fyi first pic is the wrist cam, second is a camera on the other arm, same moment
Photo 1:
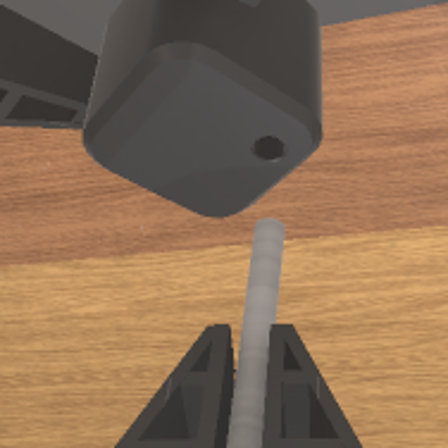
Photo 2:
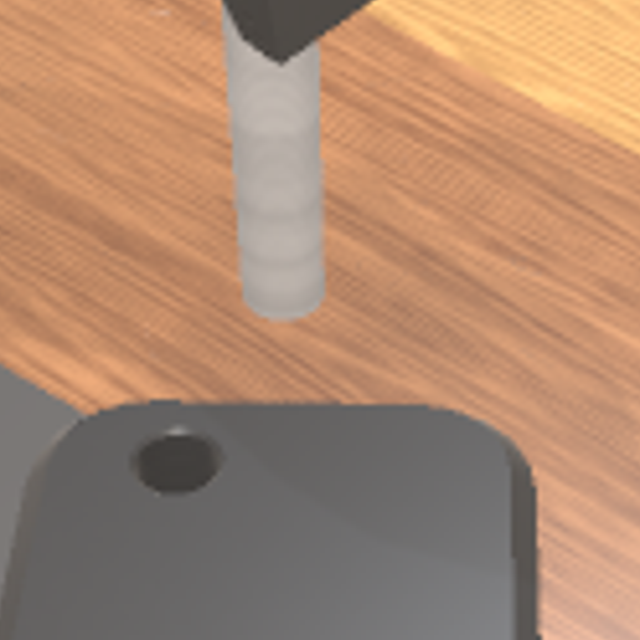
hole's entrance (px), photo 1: [269, 149]
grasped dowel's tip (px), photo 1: [269, 227]
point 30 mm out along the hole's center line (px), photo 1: [262, 334]
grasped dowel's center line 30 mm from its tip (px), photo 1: [248, 421]
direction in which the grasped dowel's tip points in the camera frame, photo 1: [0.05, -0.81, 0.59]
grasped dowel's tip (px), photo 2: [283, 291]
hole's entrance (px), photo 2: [176, 461]
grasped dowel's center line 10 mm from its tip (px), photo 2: [275, 136]
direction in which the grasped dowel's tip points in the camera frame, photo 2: [-0.05, 0.57, 0.82]
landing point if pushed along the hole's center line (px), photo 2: [291, 400]
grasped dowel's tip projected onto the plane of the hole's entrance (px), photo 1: [271, 186]
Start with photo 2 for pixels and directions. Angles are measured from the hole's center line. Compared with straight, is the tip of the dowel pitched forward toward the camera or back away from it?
The tip is pitched back away from the camera.
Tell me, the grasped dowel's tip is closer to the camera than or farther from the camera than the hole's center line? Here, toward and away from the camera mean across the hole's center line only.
farther
